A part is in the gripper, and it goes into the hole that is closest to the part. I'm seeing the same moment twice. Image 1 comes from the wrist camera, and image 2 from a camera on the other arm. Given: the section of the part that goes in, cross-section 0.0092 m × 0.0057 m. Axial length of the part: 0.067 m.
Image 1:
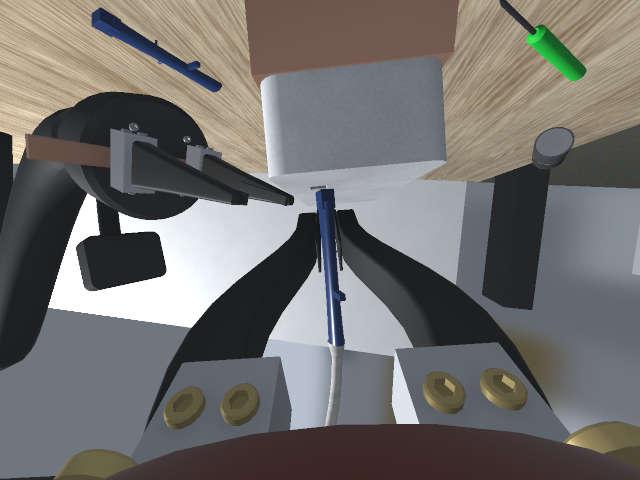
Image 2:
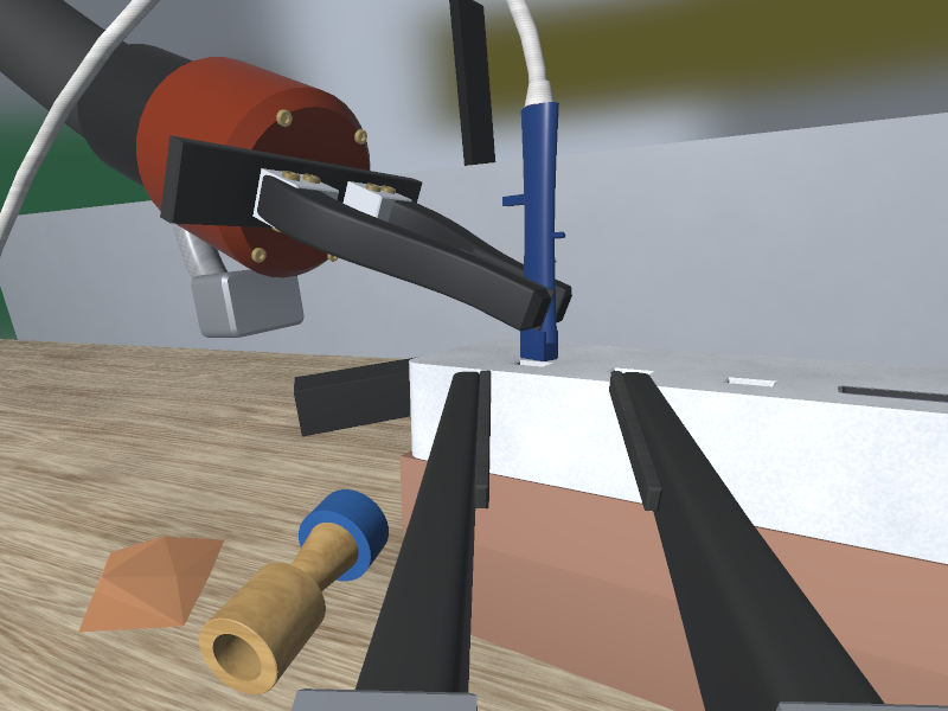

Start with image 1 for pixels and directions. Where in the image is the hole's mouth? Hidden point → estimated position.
(319, 187)

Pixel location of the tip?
(324, 190)

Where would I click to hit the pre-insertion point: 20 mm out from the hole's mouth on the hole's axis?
(322, 234)

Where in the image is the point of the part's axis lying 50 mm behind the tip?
(333, 303)

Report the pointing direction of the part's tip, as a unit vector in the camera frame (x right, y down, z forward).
[-0.08, -0.99, -0.06]

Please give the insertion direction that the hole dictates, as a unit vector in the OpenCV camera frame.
[-0.08, -0.99, -0.06]

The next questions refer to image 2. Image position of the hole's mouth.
(530, 363)

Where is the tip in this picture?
(538, 358)

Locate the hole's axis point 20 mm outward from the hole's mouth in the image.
(530, 291)

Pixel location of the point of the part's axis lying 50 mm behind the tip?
(539, 174)

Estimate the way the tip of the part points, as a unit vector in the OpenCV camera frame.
[0.02, 0.99, 0.16]

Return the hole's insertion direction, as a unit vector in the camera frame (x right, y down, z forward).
[0.02, 0.99, 0.16]

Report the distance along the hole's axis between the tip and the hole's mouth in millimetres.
1.1 mm

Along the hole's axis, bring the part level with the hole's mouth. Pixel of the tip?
(538, 362)

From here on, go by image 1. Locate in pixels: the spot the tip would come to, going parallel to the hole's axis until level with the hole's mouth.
(324, 187)

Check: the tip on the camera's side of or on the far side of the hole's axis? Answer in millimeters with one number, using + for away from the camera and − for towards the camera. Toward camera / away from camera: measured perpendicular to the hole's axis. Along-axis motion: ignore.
1.4

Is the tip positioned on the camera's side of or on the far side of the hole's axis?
far side

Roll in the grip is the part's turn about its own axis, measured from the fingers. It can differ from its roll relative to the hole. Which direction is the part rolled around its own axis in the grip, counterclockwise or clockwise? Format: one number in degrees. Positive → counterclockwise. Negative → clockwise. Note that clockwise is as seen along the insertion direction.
-16.8

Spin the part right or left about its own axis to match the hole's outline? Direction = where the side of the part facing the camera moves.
left

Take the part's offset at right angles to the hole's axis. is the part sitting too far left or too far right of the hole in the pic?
too far right
